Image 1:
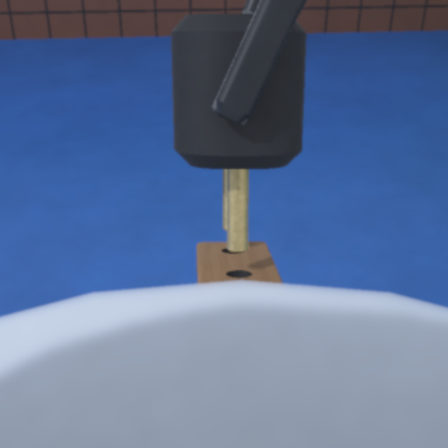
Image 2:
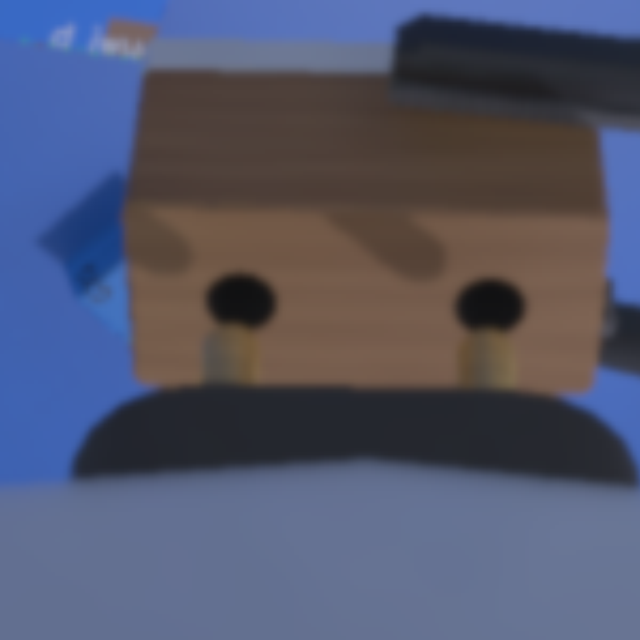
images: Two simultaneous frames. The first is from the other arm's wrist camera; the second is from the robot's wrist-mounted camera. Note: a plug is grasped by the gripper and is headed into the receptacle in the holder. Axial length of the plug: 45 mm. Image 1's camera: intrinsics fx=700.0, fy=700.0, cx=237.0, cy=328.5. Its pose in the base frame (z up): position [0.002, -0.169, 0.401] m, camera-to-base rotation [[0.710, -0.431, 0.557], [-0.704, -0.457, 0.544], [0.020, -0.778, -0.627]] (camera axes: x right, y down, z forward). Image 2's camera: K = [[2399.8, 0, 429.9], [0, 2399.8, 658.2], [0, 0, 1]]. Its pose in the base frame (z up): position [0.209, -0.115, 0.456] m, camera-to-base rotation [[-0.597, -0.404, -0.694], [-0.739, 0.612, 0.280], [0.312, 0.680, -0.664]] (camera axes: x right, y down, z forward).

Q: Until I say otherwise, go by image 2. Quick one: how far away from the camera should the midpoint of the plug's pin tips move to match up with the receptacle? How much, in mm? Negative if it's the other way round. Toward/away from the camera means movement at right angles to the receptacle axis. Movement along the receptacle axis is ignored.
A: -0.3
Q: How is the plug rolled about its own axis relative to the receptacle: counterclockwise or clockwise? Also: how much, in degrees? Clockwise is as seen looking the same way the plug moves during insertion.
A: 0°
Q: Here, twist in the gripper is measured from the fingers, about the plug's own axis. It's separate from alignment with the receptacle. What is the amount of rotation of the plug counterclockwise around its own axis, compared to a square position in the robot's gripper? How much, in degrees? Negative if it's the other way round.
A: 0
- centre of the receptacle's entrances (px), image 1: [236, 261]
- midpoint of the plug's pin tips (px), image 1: [234, 239]
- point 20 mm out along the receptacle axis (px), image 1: [236, 171]
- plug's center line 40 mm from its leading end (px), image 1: [235, 45]
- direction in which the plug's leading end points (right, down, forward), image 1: [-0.01, 0.93, 0.36]
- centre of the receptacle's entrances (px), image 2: [365, 304]
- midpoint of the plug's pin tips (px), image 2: [358, 347]
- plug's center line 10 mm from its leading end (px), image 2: [357, 431]
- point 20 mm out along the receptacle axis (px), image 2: [363, 475]
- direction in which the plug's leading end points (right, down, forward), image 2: [-0.01, -0.70, 0.71]
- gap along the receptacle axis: 4.9 mm
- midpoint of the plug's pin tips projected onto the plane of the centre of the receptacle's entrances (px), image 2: [359, 307]
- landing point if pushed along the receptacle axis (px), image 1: [234, 261]
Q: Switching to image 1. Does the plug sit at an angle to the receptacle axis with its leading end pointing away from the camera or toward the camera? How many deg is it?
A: 0°
